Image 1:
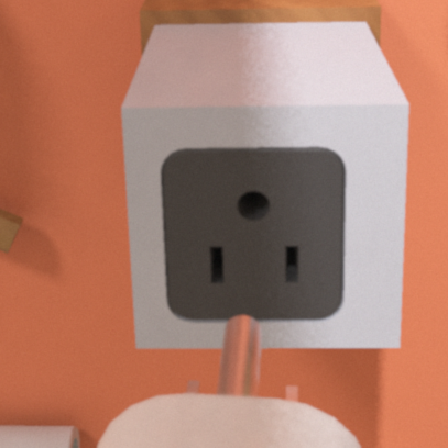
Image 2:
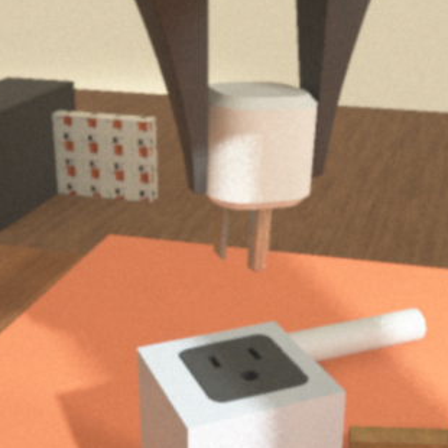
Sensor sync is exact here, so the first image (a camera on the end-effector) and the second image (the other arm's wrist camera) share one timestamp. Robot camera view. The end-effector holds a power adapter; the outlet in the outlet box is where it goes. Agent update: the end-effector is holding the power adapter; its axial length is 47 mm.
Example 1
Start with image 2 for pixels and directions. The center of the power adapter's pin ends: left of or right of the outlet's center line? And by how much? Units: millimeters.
right, 1 mm
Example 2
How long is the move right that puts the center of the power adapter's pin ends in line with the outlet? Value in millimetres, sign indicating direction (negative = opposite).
-1
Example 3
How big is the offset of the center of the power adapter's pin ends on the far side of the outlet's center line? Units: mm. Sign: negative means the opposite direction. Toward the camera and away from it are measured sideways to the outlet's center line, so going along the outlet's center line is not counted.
1
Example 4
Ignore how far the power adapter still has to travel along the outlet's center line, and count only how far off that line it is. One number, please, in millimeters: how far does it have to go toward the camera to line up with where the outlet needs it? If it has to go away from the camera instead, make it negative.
+1 mm
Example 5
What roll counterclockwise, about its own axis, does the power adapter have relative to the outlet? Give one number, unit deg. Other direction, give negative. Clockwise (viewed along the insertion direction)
-1.4
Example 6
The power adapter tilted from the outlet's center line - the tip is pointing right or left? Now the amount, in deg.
left, 2.6°
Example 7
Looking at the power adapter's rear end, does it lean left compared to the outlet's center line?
no
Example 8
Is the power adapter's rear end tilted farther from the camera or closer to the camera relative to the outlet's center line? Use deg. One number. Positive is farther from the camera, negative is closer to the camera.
1.5
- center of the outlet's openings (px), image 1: (253, 237)
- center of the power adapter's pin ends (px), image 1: (243, 368)
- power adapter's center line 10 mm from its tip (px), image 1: (238, 425)
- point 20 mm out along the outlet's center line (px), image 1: (254, 308)
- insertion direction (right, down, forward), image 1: [0.03, -0.27, 0.96]
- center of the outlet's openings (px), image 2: (241, 365)
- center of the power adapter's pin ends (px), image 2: (247, 260)
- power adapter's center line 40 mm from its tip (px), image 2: (256, 117)
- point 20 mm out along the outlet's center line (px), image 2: (241, 303)
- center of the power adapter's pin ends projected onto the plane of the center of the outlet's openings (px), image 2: (246, 364)
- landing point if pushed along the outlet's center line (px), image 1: (244, 238)
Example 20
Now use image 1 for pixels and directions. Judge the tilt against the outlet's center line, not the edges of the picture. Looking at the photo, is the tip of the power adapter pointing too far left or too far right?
It's pointing too far right.
